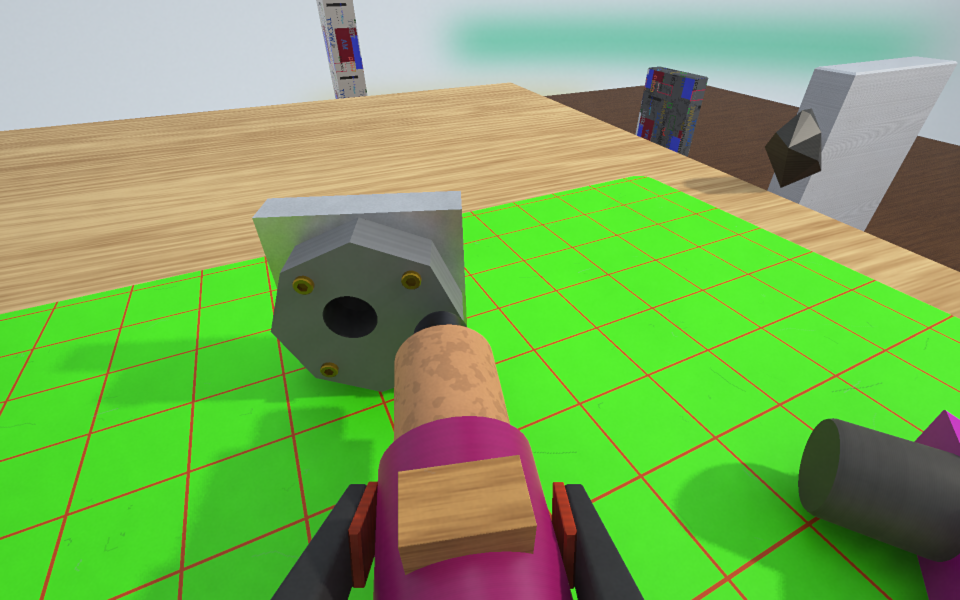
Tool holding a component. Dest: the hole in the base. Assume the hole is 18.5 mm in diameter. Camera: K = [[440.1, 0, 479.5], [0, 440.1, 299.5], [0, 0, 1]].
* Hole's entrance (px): (350,317)
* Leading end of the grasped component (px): (440,328)
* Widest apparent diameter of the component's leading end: 45 px
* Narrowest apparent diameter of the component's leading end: 34 px
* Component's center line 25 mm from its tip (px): (447,384)
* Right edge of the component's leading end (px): (462,330)
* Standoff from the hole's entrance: 7.4 mm
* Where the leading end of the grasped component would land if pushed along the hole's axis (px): (440,315)

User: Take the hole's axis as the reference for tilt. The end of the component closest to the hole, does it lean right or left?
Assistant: It leans left.

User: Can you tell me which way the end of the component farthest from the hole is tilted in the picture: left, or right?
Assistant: Right
